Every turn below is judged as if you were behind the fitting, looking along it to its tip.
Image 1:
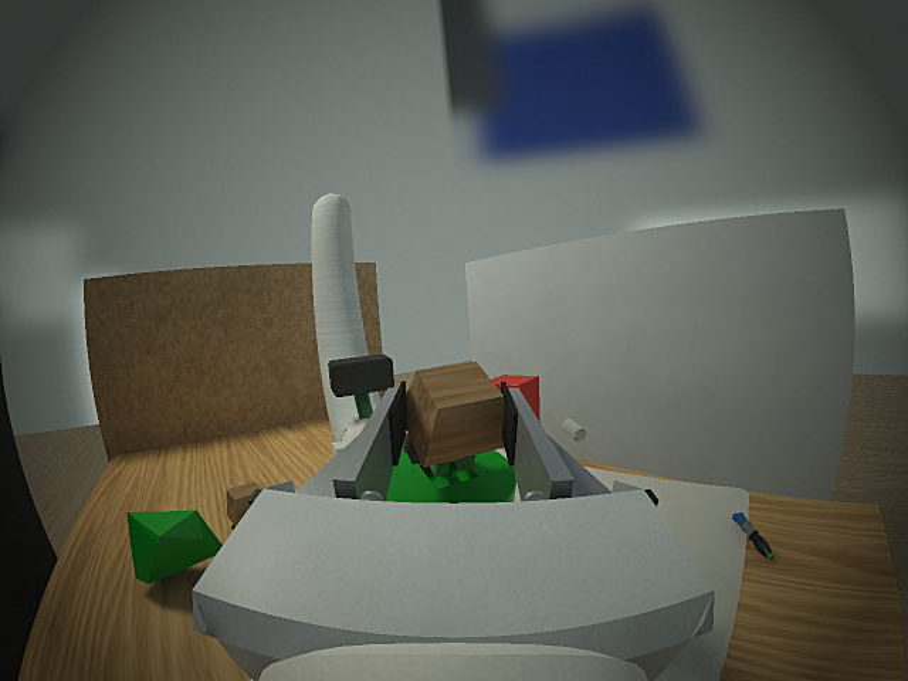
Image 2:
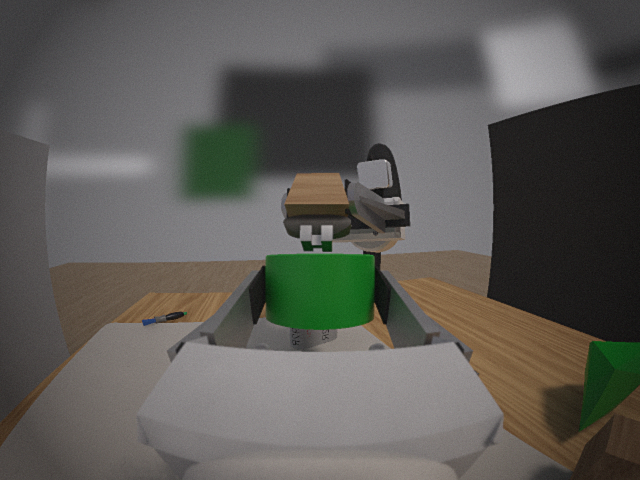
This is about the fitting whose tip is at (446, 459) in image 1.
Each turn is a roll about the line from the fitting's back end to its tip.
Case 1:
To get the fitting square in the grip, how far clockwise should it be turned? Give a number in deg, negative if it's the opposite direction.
23.2

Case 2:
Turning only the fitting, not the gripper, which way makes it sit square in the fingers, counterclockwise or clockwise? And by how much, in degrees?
23.2° clockwise
